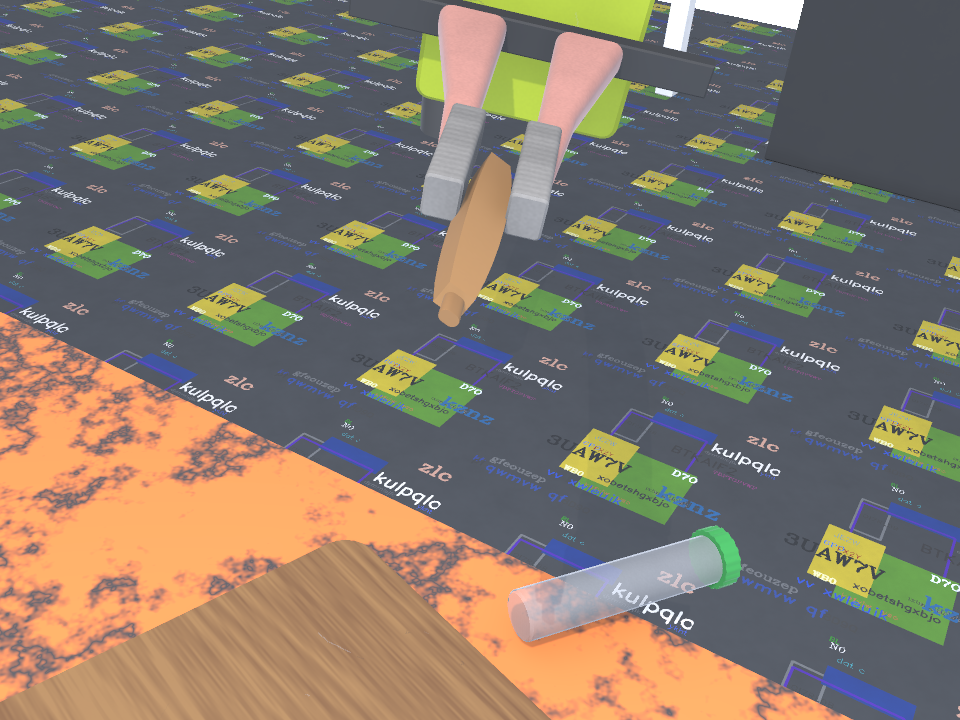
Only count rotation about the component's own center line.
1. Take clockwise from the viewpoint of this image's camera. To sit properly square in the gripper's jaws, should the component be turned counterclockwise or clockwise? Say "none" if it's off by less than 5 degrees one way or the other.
counterclockwise

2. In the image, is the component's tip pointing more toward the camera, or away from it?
toward
